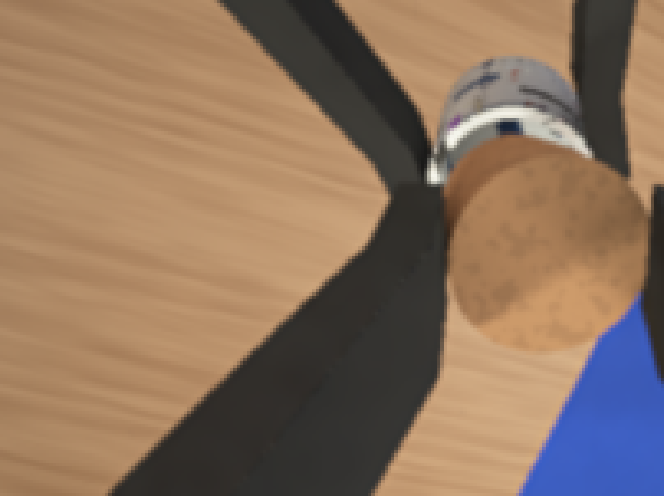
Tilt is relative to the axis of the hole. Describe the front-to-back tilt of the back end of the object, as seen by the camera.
Leaning toward the camera
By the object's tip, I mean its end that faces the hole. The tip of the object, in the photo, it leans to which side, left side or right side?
left
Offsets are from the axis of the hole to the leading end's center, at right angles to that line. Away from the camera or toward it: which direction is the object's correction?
Away from the camera.
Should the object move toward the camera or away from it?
away
